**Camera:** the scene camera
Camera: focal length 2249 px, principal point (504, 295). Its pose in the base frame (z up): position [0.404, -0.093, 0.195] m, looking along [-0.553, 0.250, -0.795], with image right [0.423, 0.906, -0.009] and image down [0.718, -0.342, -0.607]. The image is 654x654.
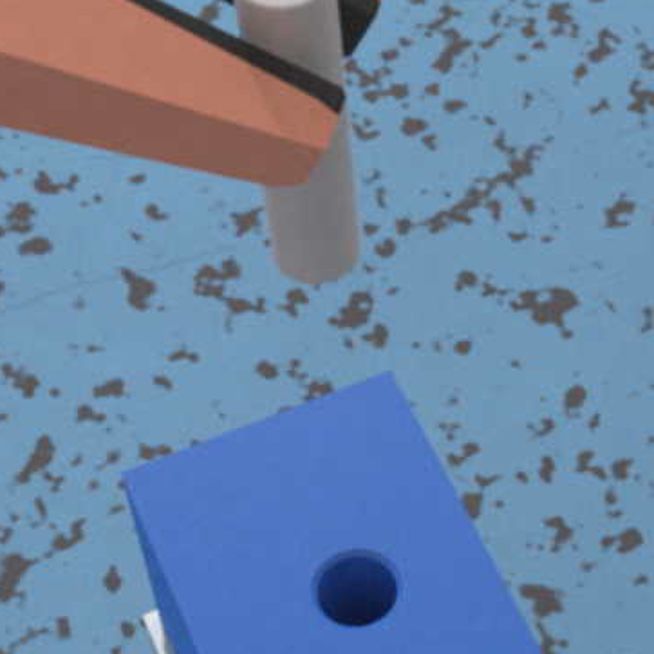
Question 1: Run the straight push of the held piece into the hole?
Yes. It's lined up and straight, so guide it straight in.
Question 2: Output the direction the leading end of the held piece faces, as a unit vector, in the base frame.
[0.00, 0.00, -1.00]
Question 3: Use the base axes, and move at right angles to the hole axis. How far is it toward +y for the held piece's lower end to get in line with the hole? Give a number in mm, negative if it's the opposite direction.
-0.1
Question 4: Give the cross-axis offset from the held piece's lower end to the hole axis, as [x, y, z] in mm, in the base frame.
[0.0, -0.1, 0.0]
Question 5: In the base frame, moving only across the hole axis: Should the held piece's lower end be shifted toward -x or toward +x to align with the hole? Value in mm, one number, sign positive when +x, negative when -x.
0.0
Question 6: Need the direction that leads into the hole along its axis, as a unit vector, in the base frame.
[0.00, 0.00, -1.00]
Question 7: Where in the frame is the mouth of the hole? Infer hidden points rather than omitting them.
(356, 588)
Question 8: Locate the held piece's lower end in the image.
(316, 249)
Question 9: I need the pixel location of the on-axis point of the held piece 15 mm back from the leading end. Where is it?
(300, 116)
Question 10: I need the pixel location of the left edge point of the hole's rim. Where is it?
(316, 594)
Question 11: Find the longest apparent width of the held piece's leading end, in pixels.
89
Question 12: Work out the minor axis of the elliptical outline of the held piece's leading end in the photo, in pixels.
69
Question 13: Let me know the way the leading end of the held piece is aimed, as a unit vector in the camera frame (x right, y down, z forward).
[0.01, 0.61, 0.79]
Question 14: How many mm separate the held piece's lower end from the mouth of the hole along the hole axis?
51.1 mm
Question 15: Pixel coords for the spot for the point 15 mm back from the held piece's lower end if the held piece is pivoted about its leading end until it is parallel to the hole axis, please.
(300, 116)
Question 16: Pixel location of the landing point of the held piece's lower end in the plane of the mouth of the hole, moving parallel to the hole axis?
(357, 588)
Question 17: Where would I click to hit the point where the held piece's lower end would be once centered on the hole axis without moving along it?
(315, 248)
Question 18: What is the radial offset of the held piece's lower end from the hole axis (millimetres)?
0.1
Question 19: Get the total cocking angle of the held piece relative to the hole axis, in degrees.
0
